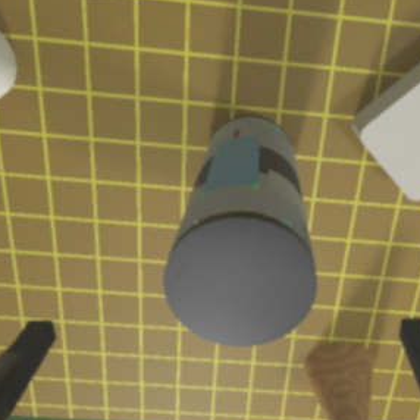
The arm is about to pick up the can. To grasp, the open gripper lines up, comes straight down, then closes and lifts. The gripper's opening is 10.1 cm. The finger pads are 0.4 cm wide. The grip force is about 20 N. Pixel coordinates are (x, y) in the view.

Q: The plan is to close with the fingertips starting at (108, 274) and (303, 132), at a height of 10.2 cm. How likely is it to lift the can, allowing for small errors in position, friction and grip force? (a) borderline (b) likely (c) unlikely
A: c
